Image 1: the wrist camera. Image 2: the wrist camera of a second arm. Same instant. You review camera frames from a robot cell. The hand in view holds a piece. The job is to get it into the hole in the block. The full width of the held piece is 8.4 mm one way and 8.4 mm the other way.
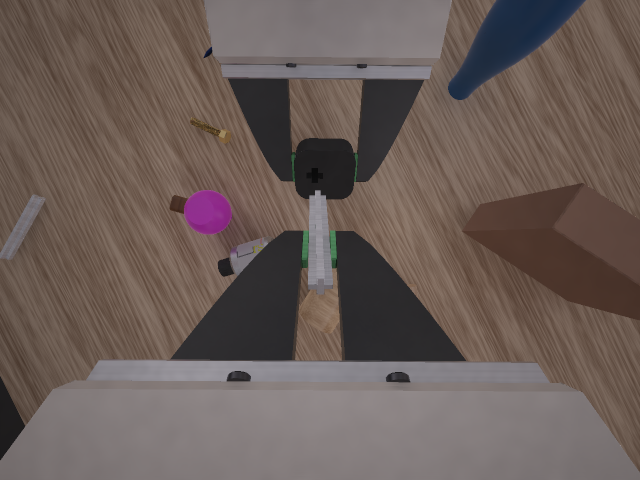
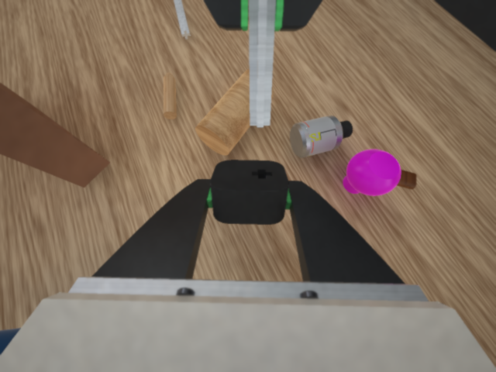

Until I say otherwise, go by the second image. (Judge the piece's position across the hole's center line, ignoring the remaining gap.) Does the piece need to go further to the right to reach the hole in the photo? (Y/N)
Y
